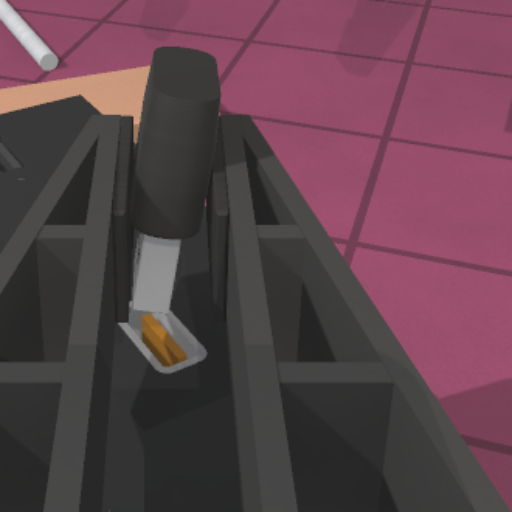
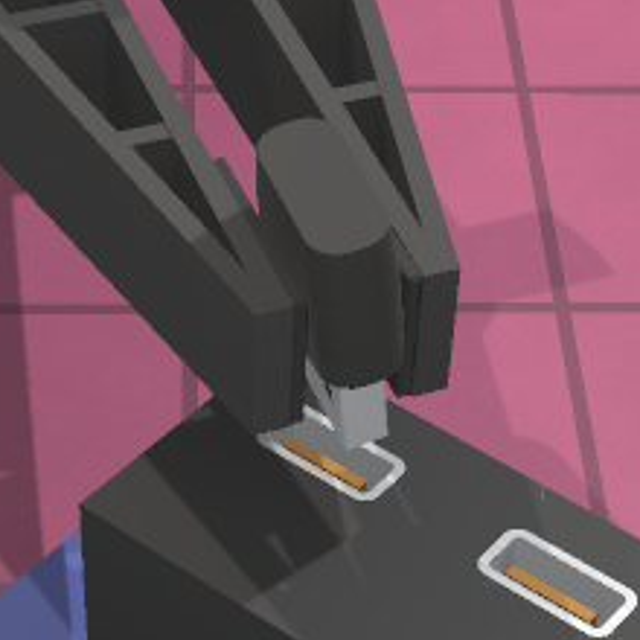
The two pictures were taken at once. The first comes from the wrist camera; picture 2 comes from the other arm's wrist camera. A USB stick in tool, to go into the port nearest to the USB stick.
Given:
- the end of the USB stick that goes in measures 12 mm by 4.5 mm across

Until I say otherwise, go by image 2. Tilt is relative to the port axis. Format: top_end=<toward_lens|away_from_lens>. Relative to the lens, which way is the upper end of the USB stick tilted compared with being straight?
top_end=toward_lens
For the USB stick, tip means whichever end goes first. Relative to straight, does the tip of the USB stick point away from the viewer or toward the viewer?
away
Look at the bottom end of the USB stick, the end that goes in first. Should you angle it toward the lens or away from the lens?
toward
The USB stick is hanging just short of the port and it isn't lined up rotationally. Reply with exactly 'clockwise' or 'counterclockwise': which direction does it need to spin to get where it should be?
counterclockwise
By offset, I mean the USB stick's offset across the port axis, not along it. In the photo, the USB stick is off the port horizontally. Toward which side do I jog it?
The left side
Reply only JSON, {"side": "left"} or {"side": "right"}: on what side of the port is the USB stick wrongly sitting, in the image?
{"side": "right"}
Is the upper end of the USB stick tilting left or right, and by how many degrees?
Left, 5.8 degrees
